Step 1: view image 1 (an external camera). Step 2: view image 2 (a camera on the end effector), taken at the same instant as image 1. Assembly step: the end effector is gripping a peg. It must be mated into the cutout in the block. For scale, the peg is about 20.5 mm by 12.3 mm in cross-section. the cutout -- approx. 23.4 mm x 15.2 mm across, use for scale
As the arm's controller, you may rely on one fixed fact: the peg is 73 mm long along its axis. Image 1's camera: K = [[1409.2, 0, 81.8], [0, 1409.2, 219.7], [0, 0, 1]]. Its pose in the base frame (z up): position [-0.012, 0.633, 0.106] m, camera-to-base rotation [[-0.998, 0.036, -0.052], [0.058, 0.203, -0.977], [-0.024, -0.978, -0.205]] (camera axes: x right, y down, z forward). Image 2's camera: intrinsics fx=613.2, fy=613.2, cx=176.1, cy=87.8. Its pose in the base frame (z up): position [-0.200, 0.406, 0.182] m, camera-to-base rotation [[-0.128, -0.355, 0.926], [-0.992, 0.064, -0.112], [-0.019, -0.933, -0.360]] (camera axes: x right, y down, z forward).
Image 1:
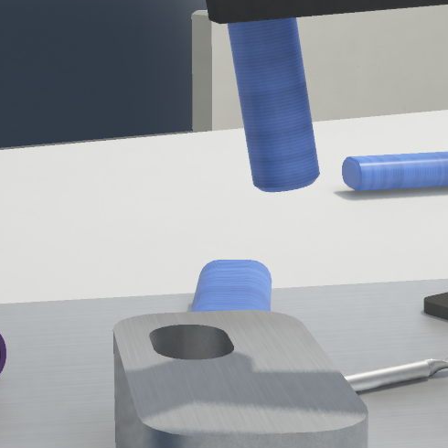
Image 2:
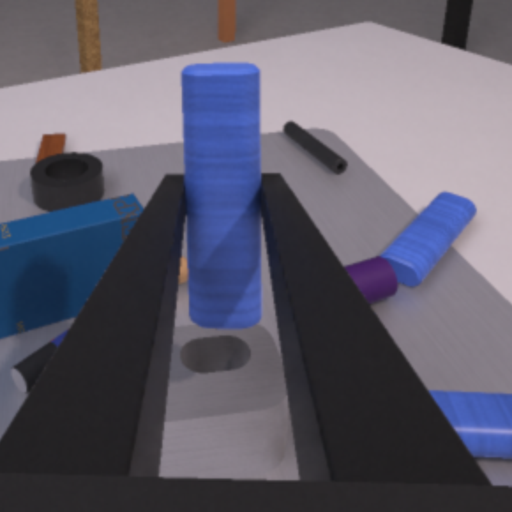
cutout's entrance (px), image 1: (190, 341)
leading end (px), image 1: (287, 180)
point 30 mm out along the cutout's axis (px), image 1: (189, 186)
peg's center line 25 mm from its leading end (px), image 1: (266, 48)
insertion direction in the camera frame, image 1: [0.02, 0.98, 0.20]
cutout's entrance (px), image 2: (215, 353)
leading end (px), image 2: (225, 318)
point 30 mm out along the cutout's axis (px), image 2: (215, 278)
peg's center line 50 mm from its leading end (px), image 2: (222, 149)
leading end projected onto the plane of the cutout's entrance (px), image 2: (224, 399)
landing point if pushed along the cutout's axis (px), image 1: (286, 338)

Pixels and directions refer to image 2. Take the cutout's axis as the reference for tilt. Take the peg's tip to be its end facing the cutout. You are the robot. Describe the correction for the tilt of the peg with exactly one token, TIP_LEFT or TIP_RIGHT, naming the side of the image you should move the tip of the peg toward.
TIP_LEFT

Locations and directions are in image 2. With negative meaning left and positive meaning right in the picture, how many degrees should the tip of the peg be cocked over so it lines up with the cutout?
-2°

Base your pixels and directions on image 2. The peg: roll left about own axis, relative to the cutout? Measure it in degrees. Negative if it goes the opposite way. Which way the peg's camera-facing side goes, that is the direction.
11

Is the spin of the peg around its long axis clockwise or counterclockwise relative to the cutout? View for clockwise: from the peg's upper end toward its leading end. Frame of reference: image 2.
clockwise

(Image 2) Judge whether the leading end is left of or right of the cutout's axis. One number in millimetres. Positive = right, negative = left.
3.0

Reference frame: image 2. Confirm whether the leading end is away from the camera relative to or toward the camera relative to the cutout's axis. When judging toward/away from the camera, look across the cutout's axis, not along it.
toward

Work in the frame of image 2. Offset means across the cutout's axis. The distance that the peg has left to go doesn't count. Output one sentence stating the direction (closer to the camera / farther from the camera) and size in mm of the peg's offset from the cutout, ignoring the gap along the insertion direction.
The peg is 18.0 mm closer to the camera.

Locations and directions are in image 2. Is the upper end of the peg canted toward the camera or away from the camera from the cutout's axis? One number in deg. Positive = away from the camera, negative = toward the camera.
9

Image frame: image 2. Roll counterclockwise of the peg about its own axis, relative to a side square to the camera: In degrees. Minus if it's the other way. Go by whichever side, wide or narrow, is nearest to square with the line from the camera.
0
